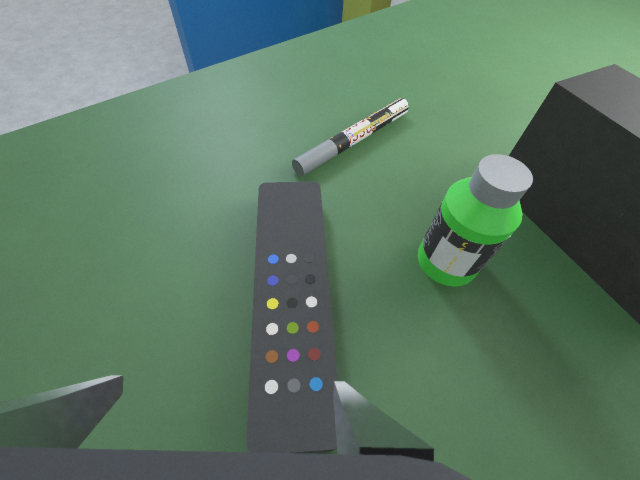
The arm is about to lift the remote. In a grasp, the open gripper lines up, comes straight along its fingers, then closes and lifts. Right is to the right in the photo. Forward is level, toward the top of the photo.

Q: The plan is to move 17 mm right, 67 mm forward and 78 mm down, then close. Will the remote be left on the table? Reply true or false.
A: false

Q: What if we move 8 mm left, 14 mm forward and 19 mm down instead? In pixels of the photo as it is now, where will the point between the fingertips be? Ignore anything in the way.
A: (222, 361)

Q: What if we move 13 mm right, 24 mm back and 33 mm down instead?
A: (270, 471)
